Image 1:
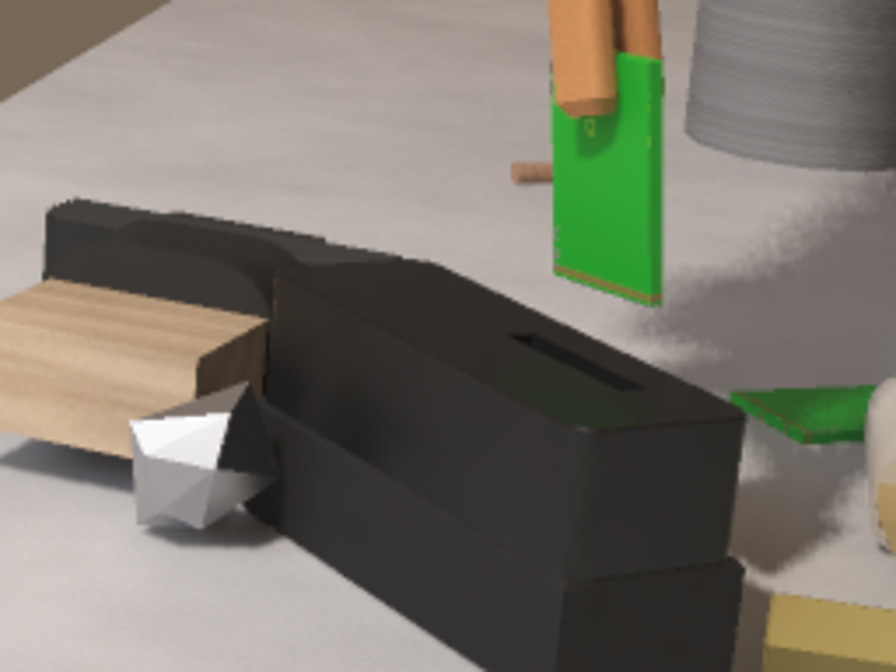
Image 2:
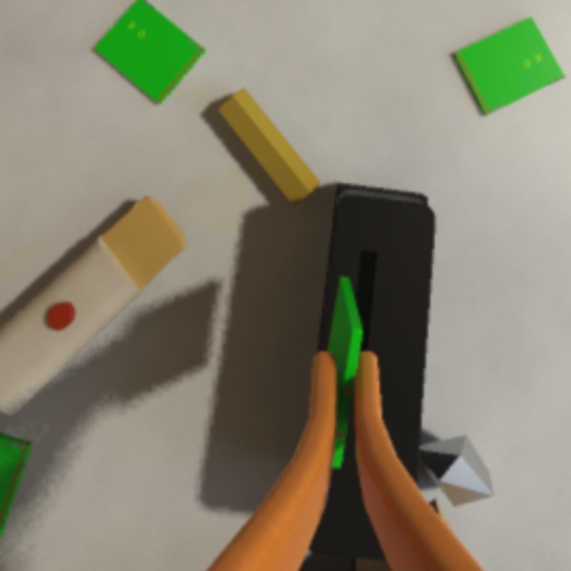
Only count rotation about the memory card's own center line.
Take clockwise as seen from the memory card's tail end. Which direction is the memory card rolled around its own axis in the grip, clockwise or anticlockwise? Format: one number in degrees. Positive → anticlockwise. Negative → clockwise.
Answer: -11
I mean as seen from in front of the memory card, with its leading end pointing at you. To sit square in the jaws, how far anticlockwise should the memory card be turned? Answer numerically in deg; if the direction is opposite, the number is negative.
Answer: -11
